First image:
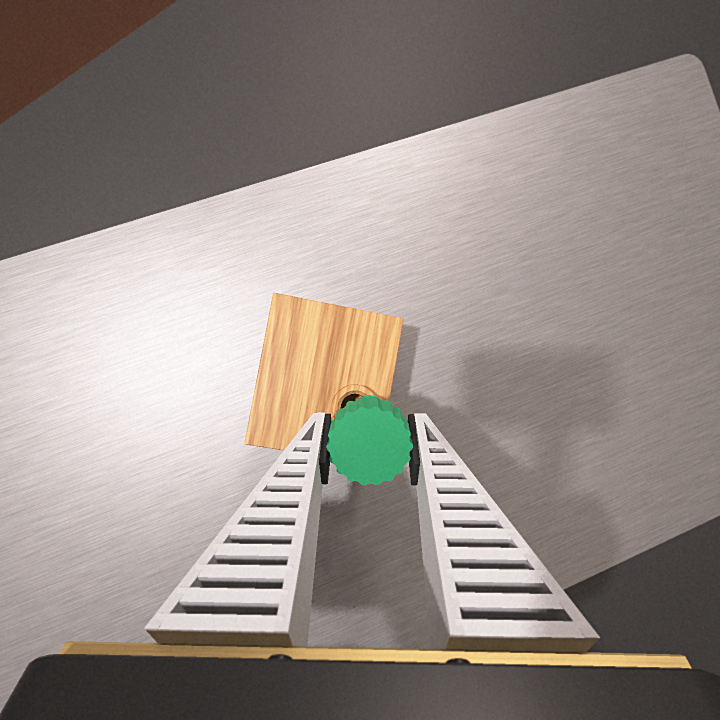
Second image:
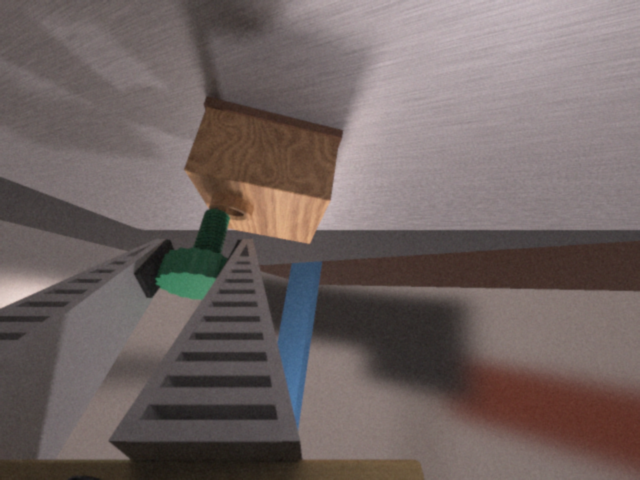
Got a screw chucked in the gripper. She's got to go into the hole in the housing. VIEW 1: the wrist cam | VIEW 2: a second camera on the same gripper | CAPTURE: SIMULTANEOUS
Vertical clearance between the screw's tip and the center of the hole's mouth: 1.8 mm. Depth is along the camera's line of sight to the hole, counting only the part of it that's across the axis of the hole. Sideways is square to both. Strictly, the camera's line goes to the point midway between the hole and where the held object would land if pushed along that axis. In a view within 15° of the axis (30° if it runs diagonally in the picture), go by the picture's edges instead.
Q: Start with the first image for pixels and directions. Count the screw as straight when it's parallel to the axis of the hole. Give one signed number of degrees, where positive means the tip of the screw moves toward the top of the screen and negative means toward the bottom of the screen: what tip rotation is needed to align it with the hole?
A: -15
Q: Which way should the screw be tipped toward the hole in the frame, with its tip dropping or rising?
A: dropping
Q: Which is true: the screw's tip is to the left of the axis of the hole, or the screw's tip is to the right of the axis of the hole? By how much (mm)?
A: right, 6.0 mm
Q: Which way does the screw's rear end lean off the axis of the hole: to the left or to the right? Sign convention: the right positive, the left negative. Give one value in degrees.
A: -8
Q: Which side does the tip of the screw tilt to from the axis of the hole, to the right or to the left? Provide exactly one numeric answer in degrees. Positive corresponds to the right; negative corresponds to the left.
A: 8
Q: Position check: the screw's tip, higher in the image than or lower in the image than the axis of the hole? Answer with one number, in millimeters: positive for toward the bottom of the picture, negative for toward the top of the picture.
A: -0.3
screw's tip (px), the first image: [369, 407]
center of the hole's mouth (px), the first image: [355, 408]
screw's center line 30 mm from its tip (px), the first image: [369, 438]
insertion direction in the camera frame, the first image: [-0.12, 0.03, 0.99]
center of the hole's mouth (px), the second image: [230, 214]
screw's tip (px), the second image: [217, 216]
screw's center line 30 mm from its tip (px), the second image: [200, 272]
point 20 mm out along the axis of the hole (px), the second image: [219, 254]
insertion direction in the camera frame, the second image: [0.14, -0.94, 0.31]
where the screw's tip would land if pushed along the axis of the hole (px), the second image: [218, 212]
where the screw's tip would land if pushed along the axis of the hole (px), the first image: [369, 407]
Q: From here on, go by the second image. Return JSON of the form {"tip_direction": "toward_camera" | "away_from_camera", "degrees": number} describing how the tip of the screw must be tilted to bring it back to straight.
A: {"tip_direction": "toward_camera", "degrees": 17}
